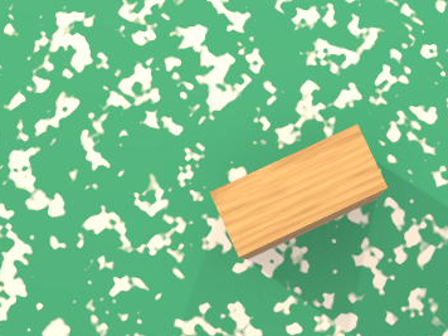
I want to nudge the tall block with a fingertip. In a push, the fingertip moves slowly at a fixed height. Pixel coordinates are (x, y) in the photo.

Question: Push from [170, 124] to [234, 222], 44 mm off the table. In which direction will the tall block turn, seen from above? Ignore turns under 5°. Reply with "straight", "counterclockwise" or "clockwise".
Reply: counterclockwise
